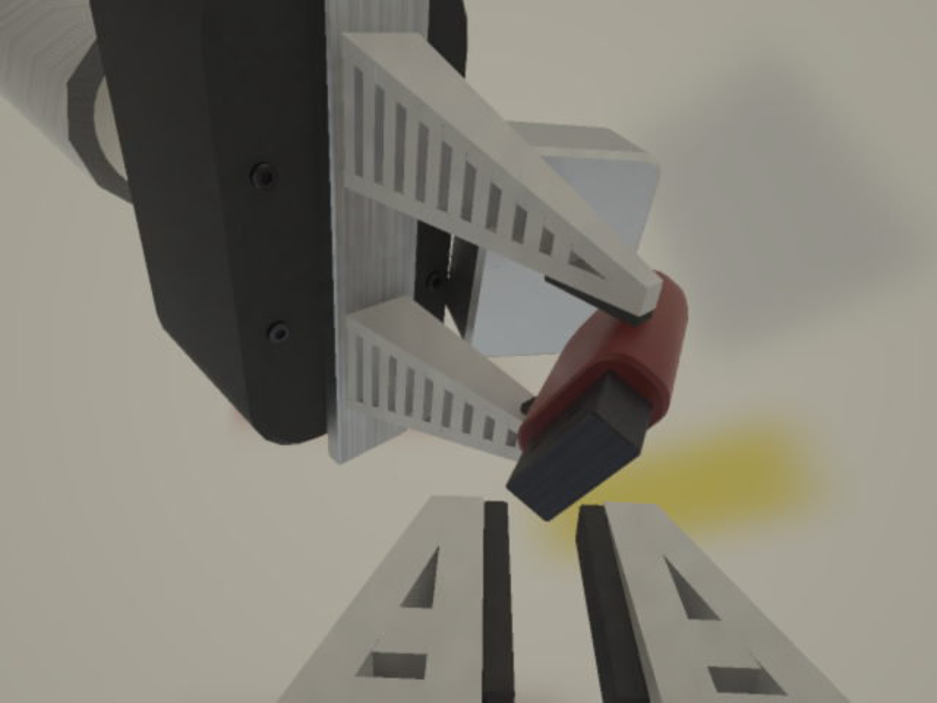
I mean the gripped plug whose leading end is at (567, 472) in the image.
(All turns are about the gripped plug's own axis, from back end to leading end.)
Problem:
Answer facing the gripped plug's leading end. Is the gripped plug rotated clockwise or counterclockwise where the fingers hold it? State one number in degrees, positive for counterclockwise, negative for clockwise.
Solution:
-28

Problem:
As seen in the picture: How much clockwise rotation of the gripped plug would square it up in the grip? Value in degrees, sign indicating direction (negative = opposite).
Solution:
-28

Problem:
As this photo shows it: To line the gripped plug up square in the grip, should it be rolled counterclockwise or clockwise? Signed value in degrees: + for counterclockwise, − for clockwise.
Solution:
+28
